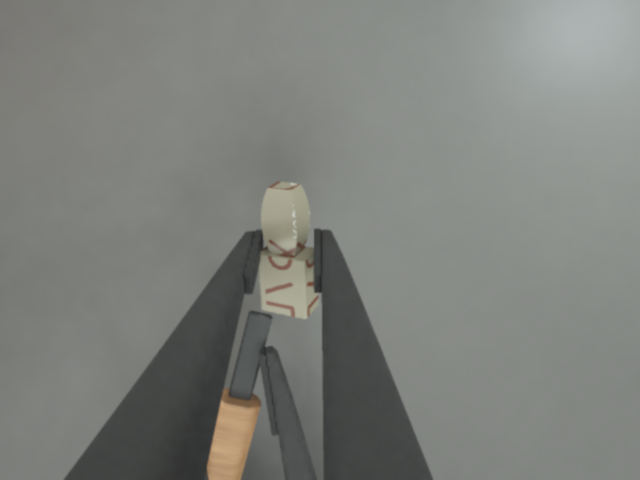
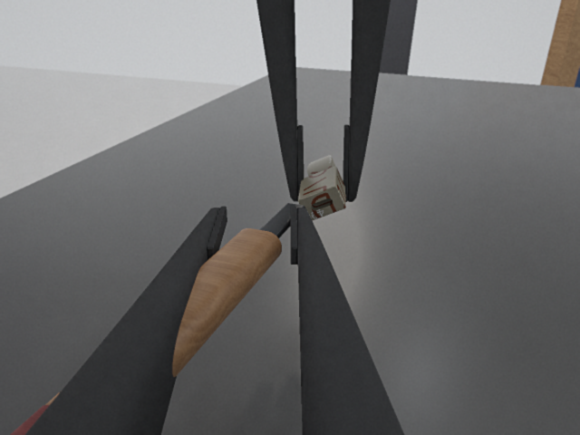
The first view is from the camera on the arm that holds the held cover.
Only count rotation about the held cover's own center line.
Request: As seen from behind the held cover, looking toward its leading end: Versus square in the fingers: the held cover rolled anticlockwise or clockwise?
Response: Clockwise
